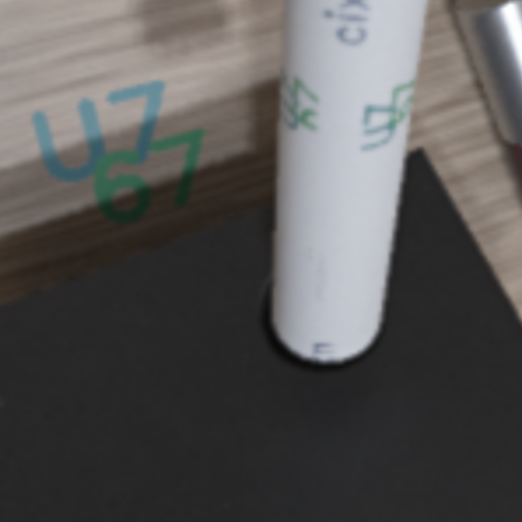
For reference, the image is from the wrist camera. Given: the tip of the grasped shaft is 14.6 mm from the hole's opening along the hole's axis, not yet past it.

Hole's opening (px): x=322, y=308
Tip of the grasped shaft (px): x=326, y=312
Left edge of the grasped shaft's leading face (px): x=273, y=312
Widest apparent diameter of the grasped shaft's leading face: 106 px
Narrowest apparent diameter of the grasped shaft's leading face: 90 px
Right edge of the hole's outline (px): x=384, y=307
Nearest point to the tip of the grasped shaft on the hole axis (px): x=322, y=274
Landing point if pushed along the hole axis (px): x=326, y=345

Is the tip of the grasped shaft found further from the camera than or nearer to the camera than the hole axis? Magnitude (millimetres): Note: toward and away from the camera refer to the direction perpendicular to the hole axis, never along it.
7.4 mm nearer

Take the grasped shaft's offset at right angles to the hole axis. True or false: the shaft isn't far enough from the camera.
True

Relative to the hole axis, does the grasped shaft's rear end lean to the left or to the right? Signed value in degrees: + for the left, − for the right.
-3

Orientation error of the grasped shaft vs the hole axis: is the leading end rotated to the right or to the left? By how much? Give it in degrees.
3° left

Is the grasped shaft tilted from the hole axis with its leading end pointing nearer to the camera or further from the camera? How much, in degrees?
11° nearer

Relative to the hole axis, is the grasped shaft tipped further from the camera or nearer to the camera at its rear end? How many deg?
11° further
